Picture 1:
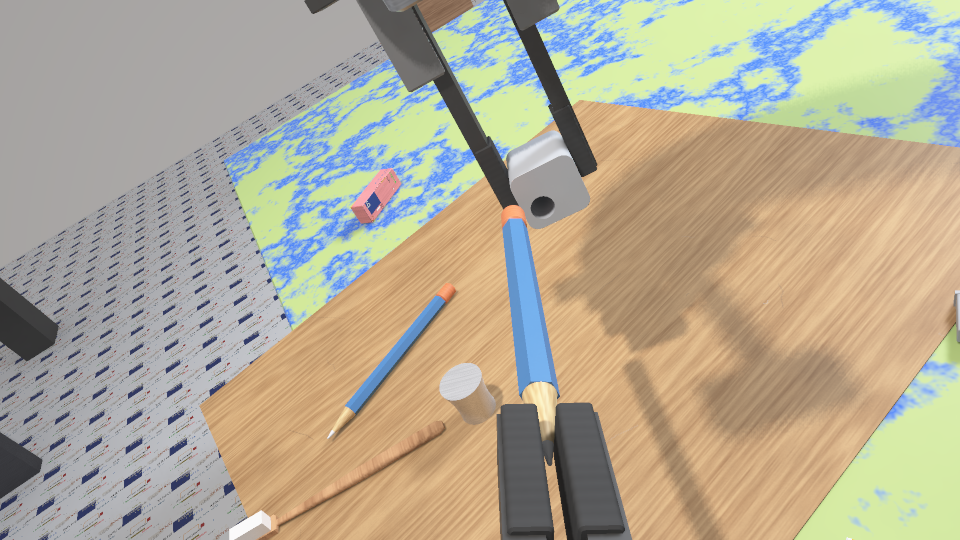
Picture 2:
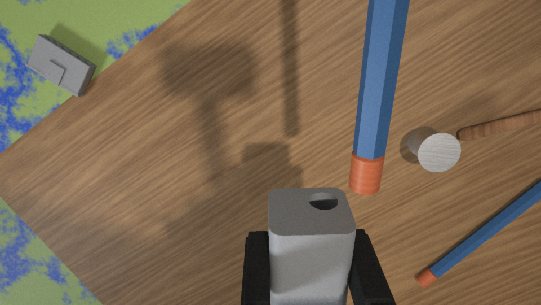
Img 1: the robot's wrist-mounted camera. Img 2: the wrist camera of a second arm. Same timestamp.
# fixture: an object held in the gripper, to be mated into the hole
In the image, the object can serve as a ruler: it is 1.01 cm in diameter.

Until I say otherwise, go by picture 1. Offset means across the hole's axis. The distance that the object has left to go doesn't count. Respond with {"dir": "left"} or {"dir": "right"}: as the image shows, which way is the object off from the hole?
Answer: {"dir": "left"}
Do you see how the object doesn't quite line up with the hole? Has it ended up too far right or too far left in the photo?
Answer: It's ended up too far left.
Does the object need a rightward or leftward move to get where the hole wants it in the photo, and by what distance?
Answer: Rightward, 13 mm
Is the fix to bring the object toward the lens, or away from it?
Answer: Away from the lens, 3 mm.
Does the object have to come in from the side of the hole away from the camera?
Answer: No
